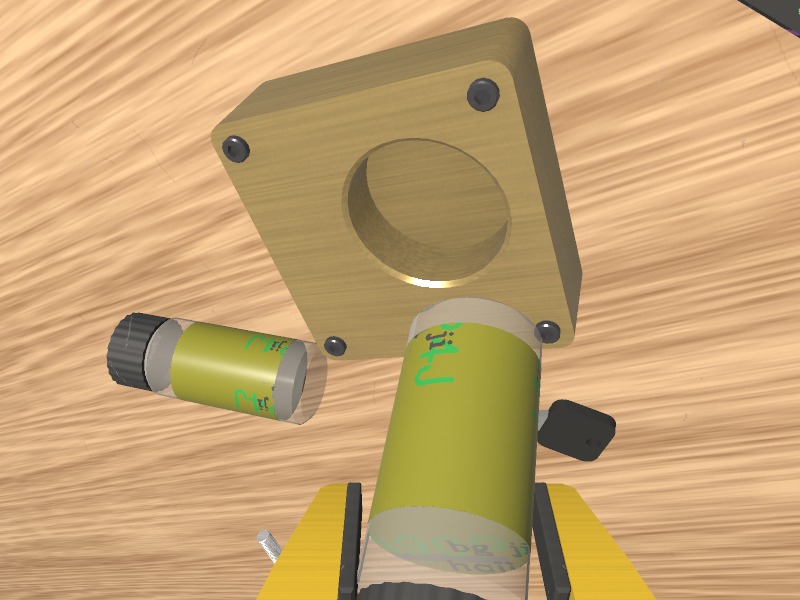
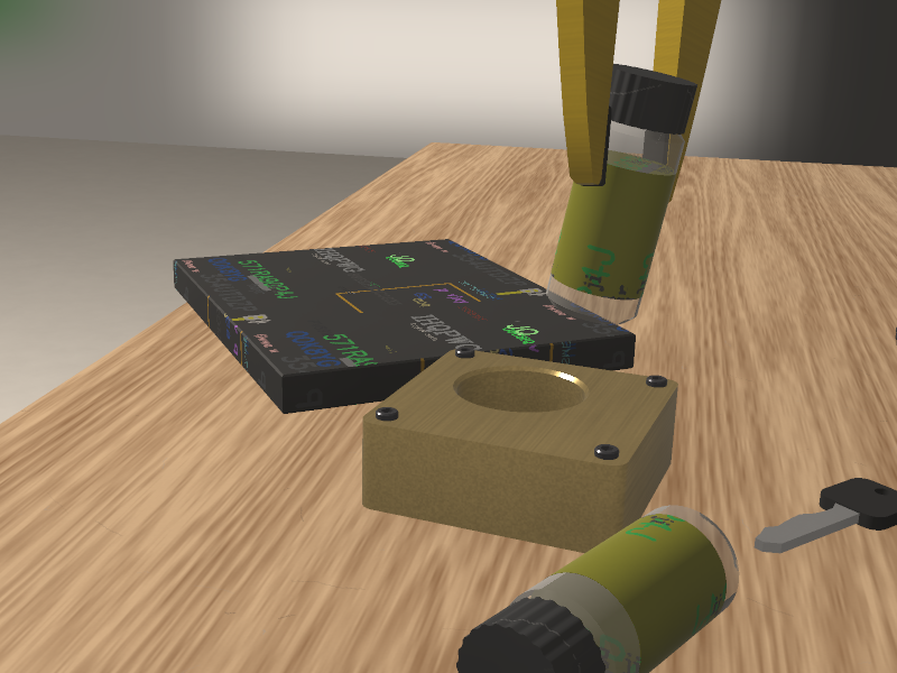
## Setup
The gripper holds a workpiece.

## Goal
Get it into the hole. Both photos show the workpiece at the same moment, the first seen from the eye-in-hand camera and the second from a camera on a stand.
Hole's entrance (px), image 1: [424, 218]
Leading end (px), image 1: [476, 333]
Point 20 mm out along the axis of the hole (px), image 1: [397, 277]
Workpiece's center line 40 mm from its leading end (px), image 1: [447, 541]
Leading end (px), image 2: [589, 310]
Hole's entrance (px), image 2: [520, 387]
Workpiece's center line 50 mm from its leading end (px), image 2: [638, 123]
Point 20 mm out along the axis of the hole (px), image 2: [524, 315]
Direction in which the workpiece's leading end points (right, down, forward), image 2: [-0.20, 0.92, 0.32]
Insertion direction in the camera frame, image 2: [-0.03, 0.95, 0.30]
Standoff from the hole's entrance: 20.3 mm
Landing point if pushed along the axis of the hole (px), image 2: [585, 382]
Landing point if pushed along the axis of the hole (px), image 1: [494, 268]
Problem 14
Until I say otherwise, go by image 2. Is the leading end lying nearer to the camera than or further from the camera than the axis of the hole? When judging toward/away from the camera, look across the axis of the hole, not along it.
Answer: Further
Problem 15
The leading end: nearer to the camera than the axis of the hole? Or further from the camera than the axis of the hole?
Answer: Further
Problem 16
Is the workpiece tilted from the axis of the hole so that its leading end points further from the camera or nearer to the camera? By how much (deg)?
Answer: Further, 1 deg
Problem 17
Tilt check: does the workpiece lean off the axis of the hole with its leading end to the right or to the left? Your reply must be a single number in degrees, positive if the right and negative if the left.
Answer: -10
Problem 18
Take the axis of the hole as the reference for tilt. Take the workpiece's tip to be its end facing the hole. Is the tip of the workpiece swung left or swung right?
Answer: It's swung left.
